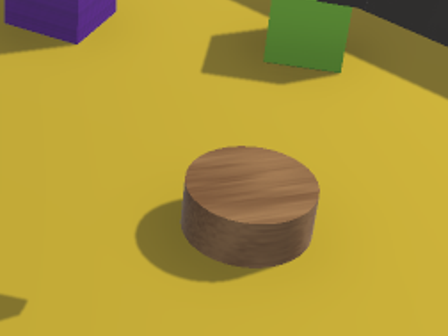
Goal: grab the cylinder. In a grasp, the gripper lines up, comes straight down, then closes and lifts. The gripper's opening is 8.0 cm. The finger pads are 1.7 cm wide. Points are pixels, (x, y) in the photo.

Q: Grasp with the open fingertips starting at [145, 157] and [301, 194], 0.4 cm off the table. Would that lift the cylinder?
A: No
